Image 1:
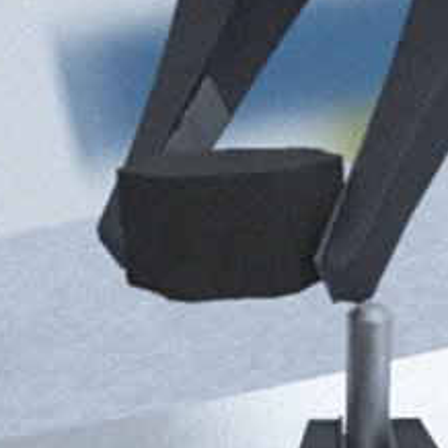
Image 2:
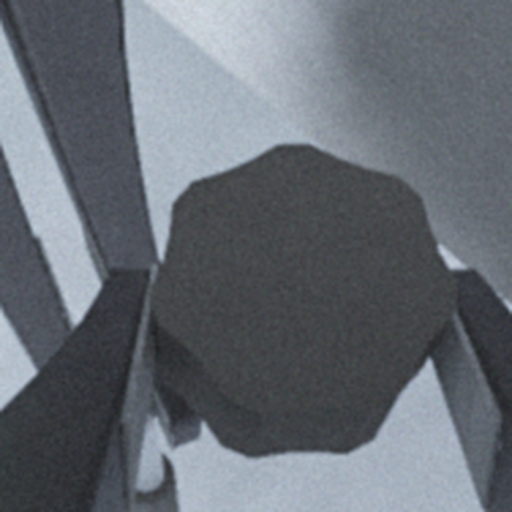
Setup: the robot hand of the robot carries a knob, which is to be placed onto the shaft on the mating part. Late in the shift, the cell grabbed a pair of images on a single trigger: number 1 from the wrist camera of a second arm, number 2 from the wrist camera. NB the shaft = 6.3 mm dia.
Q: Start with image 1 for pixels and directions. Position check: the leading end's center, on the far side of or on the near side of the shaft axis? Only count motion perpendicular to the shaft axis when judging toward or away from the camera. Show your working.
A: Image 1: leading end at (236, 270), shaft at (369, 305)
Image 2: leading end at (290, 334), shaft at (116, 345)
Let g be the gap along the axis, d the offset away from image 1's camera, and s the offset to the right in image 1
s ≈ -18.5 mm
In image 1 it looks 4.7 mm out along the axis: 0.96 g + 0.29 d + 0.03 s = 4.7
In image 2 it looks -3.1 mm out along the axis: 0.37 g - 0.91 d - 0.17 s = -3.1
Solving: g = 3.0 mm, d = 8.1 mm
Final answer: far side
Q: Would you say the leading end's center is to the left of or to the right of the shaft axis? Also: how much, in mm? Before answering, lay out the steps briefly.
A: Leading end at (236, 270), shaft at (369, 305)
Gap along the axis ≈ 2.9 mm
Pushed straight on, it lands at (236, 290)
Its miss has a component of 133.0 px left
Scale that way ≈ 7.21 px/mm
Offset = 133.0 / 7.21 = 18.4 mm
Final answer: 18.4 mm left
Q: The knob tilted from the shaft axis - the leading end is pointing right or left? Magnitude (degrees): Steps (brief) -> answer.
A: Leading end at (236, 270)
10 mm back along its center line: (231, 202)
If it were straight, that would be at (234, 201)
The difference has a component of 2.6 px left
At about 7.09 px/mm, that's 2.6 / 7.09 = 0.4 mm
Its tail end leans asin(0.4 / 10) = 2° that way, so its leading end points right
Final answer: 2° right
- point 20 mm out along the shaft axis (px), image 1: (371, 156)
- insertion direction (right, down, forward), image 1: [0.02, 0.97, 0.23]
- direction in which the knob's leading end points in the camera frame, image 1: [0.05, 0.97, 0.24]
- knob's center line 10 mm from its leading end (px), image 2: (299, 297)
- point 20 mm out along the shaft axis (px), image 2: (100, 274)
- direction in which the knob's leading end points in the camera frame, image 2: [0.00, 0.61, 0.79]
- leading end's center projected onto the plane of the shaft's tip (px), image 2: (288, 343)
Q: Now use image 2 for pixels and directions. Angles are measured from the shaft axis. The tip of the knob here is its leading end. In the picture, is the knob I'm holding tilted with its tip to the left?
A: Yes
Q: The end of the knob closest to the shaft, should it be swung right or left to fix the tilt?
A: It should be swung right.
